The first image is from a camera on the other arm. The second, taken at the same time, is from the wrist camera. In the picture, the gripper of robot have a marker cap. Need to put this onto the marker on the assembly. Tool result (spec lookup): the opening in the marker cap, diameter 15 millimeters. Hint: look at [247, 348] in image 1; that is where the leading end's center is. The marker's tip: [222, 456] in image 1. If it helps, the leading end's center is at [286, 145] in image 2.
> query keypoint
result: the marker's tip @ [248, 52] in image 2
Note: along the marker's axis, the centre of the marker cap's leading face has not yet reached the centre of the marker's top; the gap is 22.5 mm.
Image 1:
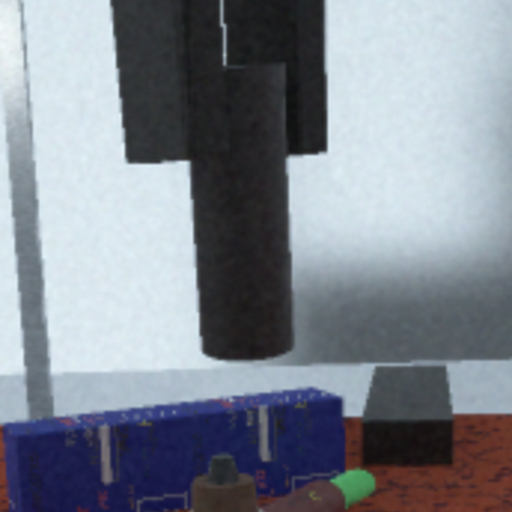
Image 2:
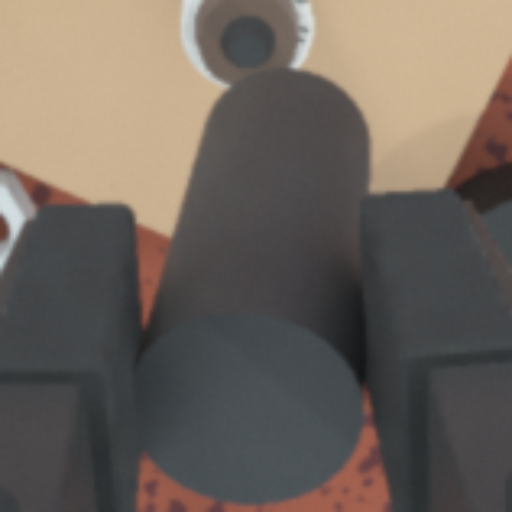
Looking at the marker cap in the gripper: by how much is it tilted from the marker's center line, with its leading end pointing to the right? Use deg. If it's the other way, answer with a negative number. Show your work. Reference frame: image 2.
Leading end at [286, 145]
50 mm back along its center line: [250, 380]
If it were straight, that would be at [313, 332]
The difference has a component of 68.5 px to the left
At about 12.27 px/mm, that's 68.5 / 12.27 = 5.6 mm
Its tail end leans asin(5.6 / 50) = 6° that way, so its leading end points to the right
Final answer: 6
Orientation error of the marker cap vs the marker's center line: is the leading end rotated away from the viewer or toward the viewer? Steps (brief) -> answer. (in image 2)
Leading end at [286, 145]
50 mm back along its center line: [250, 380]
If it were straight, that would be at [313, 332]
The difference has a component of 44.0 px away from the viewer
At about 10.73 px/mm, that's 44.0 / 10.73 = 4.1 mm
Its tail end leans asin(4.1 / 50) = 5° that way, so its leading end points toward the viewer
Final answer: Toward
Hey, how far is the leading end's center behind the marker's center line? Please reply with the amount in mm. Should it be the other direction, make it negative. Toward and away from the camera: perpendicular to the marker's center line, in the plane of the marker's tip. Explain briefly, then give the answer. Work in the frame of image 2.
Image 2: leading end at [286, 145], marker at [248, 52]
Image 1: leading end at [247, 348], marker at [222, 456]
Let g be the gap along the axis, d the offset away from image 2's camera, and s the offset to the right in image 2
s ≈ 3.3 mm
In image 2 it looks 10.8 mm out along the axis: 0.25 g + 0.97 d - 0.03 s = 10.8
In image 1 it looks 21.7 mm out along the axis: 0.97 g - 0.15 d + 0.17 s = 21.7
Solving: g = 22.6 mm, d = 5.4 mm
Final answer: 5.4
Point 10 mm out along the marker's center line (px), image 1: [220, 409]
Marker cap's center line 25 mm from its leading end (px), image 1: [241, 226]
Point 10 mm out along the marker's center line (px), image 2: [250, 73]
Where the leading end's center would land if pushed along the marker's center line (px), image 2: [279, 90]
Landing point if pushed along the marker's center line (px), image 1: [252, 456]
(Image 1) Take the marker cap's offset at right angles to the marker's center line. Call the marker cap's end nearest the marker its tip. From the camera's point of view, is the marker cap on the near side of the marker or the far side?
The near side.
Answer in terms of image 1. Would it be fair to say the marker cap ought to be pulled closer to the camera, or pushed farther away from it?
pushed
